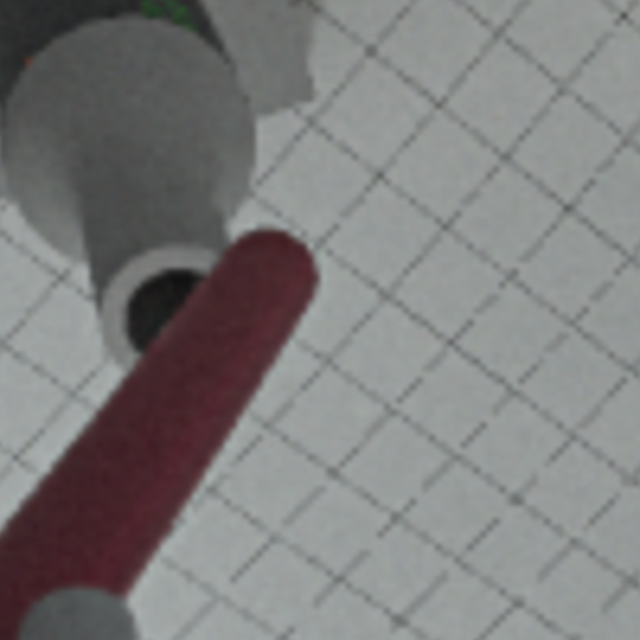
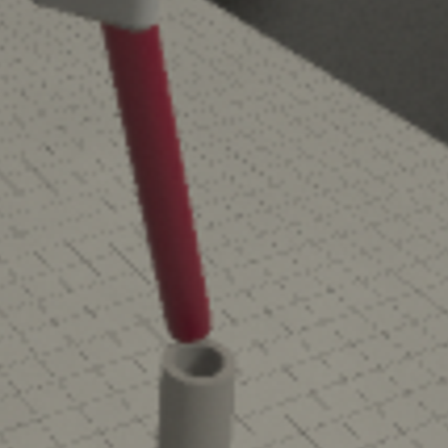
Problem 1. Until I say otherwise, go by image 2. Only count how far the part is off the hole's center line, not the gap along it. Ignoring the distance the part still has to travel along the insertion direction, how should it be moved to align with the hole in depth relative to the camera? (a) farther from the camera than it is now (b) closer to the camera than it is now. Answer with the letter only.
b
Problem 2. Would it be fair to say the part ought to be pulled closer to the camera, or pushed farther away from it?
pulled
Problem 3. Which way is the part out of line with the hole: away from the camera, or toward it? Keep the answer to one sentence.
It is out of line away from the camera.
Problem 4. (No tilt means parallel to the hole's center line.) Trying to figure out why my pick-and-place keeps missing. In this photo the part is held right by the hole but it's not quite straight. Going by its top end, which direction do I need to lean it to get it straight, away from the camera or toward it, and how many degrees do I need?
Away from the camera, 19°
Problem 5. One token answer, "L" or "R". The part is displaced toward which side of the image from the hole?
L
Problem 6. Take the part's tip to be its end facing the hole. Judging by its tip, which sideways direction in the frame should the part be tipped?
Left
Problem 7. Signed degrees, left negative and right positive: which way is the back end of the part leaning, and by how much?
-9°
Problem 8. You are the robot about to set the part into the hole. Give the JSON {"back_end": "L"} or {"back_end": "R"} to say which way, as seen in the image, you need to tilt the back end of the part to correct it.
{"back_end": "R"}
